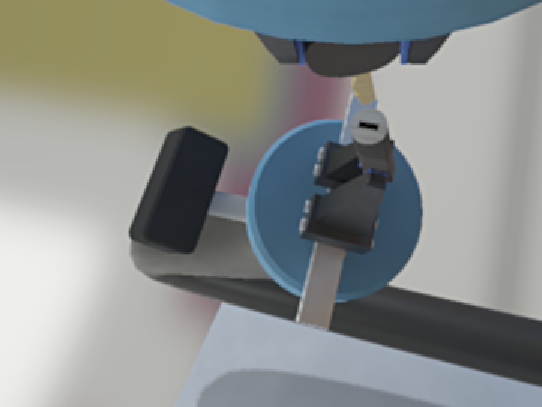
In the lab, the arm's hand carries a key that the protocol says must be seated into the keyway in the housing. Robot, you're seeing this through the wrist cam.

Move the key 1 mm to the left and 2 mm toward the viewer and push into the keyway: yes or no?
No. Twist the key 23° clockwise, as seen from its back end. Then make that move, and slide it straight in.
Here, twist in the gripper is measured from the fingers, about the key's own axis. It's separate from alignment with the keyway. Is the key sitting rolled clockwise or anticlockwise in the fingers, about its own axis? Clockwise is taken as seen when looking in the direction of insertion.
anticlockwise
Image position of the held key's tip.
(366, 101)
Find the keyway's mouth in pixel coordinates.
(368, 125)
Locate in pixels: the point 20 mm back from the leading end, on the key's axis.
(358, 70)
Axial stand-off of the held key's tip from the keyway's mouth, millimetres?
13 mm
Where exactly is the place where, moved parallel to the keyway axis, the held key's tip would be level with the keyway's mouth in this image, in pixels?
(370, 118)
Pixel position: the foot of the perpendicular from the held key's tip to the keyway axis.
(364, 109)
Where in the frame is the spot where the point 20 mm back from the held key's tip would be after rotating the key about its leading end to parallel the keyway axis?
(358, 71)
